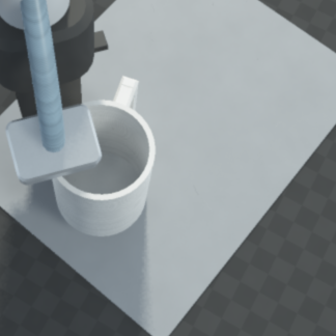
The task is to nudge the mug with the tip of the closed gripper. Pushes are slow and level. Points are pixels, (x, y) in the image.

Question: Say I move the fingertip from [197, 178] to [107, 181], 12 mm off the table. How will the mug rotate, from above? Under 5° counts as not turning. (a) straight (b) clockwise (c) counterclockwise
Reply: a
